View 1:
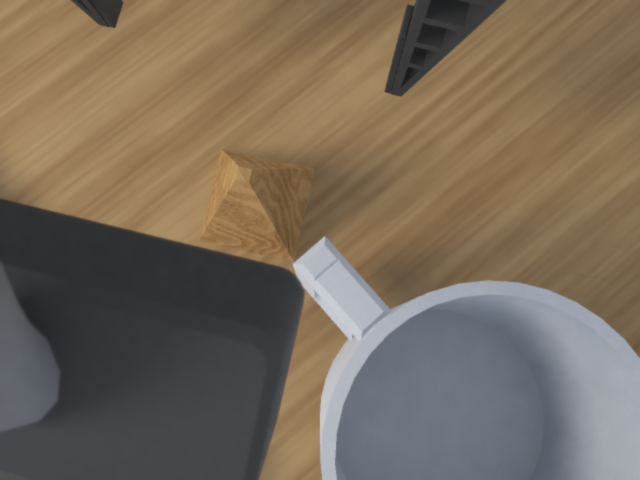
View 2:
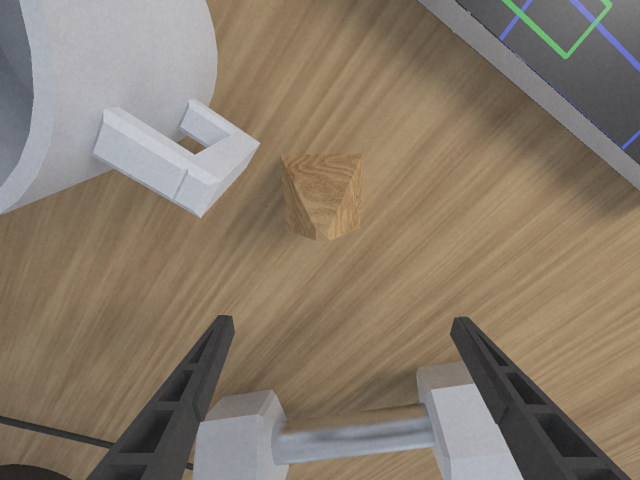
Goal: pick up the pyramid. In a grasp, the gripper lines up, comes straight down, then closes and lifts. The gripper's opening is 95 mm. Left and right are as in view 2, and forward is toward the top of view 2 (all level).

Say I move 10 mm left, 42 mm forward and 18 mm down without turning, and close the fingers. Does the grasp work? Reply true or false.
true

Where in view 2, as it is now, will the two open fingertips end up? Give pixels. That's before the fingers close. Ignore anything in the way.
(209, 220) and (432, 221)

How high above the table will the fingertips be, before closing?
26 mm
